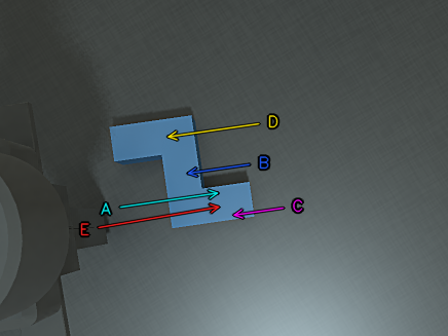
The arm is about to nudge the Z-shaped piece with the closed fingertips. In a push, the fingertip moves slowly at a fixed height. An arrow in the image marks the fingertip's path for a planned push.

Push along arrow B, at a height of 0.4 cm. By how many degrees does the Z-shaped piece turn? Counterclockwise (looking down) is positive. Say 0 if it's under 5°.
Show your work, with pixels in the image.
The push goes from (249, 164) to (188, 173).
In the image, it goes mostly left.
The center of mass is at (184, 173).
The push's line passes through the center of mass.
Pushing left, through the center of mass, slides it with almost no turn.
Answer: 0
